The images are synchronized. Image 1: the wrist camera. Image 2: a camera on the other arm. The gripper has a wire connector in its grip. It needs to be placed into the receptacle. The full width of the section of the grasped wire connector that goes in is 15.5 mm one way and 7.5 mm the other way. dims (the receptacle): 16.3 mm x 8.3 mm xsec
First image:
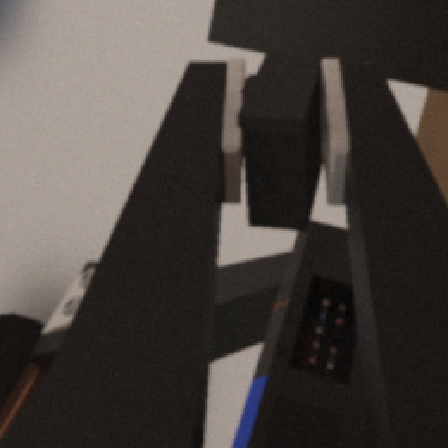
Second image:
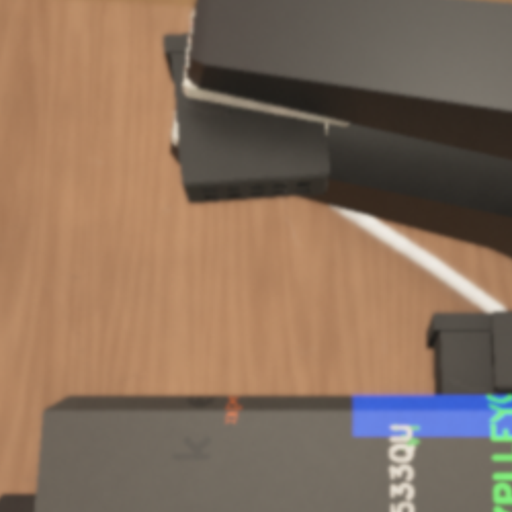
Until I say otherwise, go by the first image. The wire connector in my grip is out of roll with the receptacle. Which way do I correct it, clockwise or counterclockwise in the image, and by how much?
Clockwise, by 3.0°.
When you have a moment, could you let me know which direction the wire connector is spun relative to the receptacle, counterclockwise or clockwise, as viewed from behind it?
Counterclockwise
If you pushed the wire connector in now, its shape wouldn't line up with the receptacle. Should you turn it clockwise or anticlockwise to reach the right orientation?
Turn it clockwise.
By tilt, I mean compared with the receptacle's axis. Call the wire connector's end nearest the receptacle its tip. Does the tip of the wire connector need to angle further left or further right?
Further left
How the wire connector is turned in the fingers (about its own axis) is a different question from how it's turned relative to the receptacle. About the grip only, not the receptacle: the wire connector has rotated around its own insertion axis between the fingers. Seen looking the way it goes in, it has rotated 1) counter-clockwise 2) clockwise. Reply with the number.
2
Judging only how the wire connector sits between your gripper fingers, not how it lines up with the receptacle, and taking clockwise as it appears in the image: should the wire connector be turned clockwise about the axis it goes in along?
No
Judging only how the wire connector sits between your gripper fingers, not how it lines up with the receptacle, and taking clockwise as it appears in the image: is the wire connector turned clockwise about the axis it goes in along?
Yes
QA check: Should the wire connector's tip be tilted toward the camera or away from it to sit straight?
The tip should be tilted 6.1° away from the camera.
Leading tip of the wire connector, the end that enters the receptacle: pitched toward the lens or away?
Toward the lens
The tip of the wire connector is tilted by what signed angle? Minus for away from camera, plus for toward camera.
+6.1°
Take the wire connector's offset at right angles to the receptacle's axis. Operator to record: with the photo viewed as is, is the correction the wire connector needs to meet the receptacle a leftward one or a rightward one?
Rightward
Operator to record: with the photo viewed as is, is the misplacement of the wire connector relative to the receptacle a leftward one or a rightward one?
Leftward
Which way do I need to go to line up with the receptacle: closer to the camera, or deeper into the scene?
Closer to the camera.
